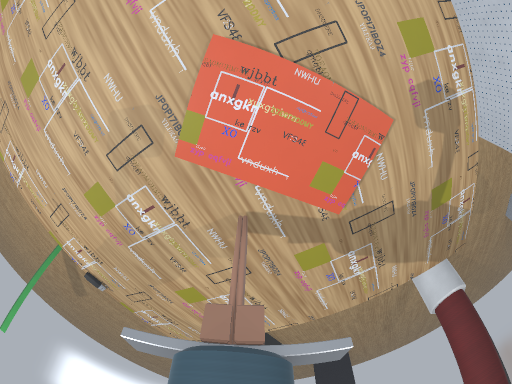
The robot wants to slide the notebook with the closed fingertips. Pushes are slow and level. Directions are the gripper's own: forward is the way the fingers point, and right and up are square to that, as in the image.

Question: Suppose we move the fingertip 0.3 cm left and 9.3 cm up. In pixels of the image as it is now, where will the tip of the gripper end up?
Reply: (235, 106)

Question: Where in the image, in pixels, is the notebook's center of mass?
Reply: (287, 130)

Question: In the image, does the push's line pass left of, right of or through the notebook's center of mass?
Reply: Left of it

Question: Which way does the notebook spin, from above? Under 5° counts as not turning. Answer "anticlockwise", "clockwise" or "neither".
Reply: clockwise
